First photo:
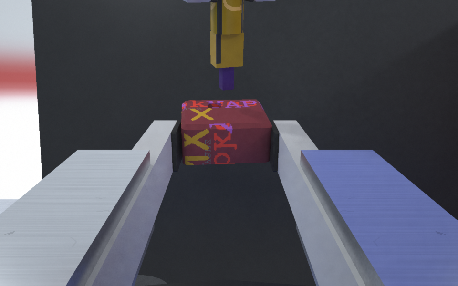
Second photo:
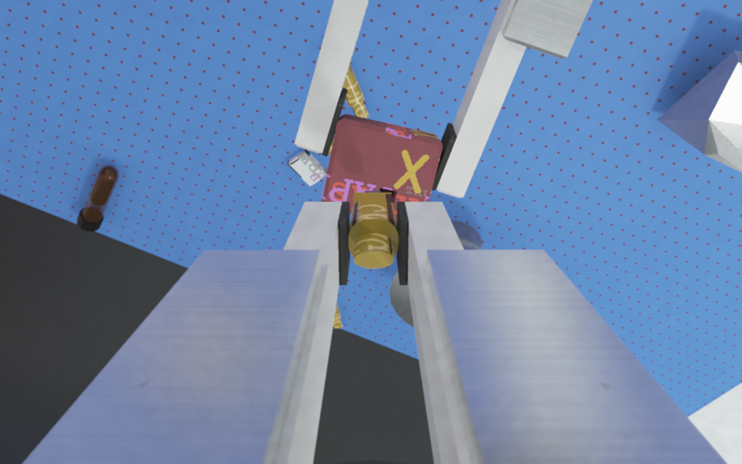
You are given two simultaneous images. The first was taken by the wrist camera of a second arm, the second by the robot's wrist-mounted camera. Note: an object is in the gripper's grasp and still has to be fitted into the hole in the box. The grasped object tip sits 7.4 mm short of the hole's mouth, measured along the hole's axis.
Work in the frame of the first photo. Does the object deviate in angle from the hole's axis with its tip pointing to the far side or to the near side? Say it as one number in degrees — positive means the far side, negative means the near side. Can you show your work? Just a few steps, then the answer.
If it were straight, the object would be seen about 73° from end-on
It's seen about 73° from end-on
Its back end leans 73 - 73 = 0°
Final answer: 0
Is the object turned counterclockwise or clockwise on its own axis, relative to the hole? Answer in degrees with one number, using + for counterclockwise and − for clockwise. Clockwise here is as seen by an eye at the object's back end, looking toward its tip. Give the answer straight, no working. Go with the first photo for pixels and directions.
13
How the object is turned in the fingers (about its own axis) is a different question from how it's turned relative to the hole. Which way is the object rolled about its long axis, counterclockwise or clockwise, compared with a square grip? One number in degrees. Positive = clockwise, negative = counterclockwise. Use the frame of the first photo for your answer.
0
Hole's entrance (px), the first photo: (214, 105)
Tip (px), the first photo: (226, 88)
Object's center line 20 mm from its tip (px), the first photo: (226, 37)
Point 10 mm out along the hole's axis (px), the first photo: (214, 81)
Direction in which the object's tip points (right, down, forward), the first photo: [-0.01, 0.90, 0.43]
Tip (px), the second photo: (372, 198)
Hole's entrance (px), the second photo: (386, 197)
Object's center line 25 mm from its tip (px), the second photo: (373, 220)
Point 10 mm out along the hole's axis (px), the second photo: (387, 205)
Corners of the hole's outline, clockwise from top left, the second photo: (380, 187), (396, 191), (393, 207), (376, 204)
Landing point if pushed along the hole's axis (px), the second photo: (372, 192)
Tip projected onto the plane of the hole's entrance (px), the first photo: (226, 105)
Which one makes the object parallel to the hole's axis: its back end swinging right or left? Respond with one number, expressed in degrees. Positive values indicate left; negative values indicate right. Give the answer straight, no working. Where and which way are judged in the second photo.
0
